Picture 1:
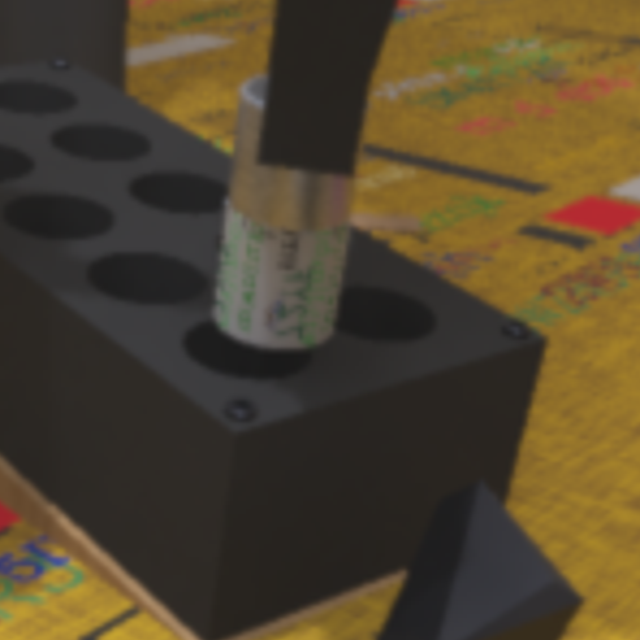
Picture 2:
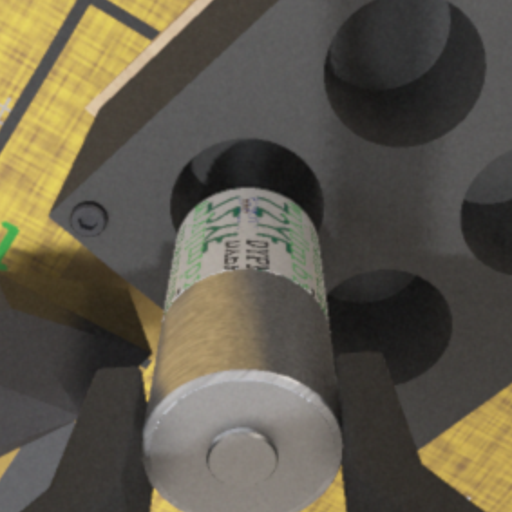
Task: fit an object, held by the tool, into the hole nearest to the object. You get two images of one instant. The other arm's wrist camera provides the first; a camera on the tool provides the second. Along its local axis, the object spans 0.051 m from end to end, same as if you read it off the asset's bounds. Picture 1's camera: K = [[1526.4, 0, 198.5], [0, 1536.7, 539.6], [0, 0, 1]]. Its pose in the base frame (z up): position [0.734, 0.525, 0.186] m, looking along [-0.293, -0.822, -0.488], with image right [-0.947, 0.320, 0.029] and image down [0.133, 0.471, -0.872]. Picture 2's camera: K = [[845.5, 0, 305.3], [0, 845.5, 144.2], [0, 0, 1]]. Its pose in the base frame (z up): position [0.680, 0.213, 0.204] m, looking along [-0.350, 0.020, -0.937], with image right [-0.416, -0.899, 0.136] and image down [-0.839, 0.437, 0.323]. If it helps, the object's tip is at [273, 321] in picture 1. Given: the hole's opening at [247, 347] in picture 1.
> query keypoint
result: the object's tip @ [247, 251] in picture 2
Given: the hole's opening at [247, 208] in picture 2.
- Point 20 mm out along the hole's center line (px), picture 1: [258, 263]
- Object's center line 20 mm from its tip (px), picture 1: [285, 235]
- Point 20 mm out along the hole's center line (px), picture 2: [245, 265]
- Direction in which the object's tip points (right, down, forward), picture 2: [-0.05, -0.40, 0.91]
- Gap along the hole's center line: 7.1 mm
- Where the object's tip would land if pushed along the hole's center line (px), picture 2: [248, 231]
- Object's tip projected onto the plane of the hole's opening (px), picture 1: [269, 350]
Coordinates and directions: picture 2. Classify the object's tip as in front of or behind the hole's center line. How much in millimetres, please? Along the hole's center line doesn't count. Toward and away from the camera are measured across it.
4.9 mm behind
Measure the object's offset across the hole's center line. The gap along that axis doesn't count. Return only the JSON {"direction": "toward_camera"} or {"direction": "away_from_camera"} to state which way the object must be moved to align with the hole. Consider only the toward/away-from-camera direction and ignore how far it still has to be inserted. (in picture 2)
{"direction": "toward_camera"}
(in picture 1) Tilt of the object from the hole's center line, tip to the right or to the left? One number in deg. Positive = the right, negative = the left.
0
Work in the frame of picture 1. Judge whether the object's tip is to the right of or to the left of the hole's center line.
Right
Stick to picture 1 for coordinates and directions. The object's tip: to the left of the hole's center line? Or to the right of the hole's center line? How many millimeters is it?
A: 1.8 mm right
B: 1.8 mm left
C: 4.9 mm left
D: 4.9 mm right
D
